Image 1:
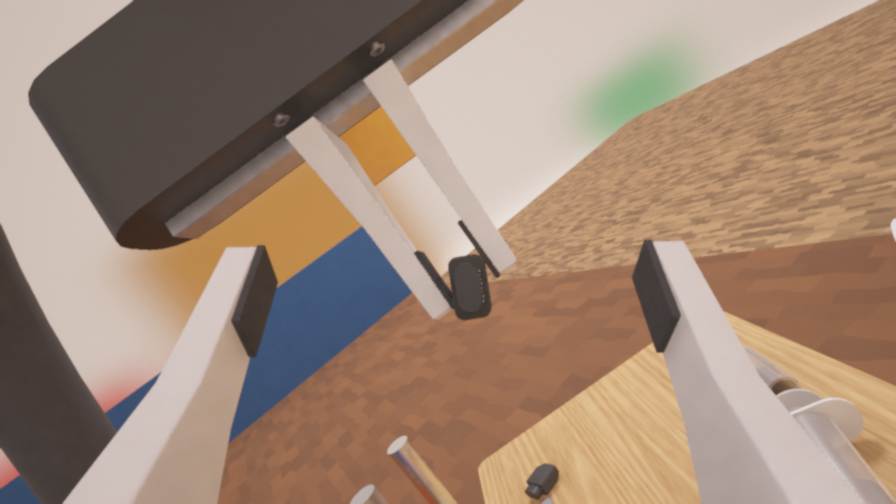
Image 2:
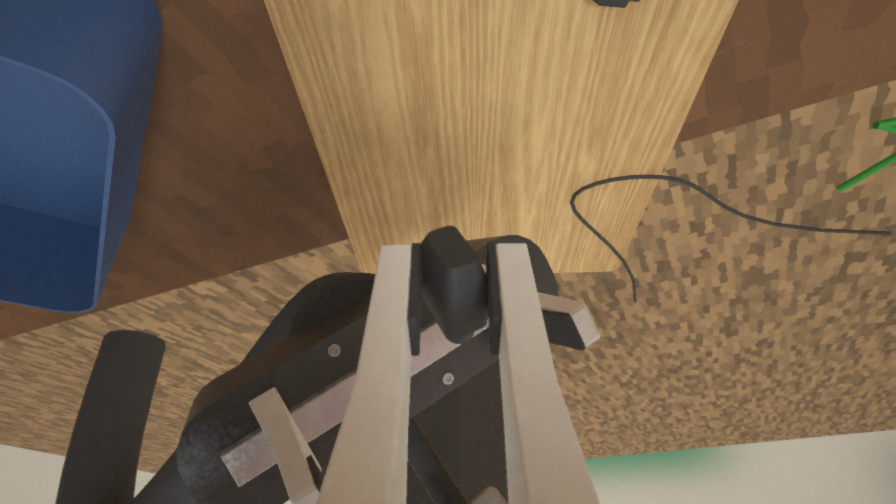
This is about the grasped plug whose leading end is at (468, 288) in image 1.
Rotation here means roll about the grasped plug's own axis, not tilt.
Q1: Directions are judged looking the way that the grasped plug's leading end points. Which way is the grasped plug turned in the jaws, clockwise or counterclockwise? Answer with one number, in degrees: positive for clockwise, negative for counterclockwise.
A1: -26
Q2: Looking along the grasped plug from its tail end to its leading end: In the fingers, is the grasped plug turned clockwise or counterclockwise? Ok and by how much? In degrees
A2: 26 degrees counterclockwise
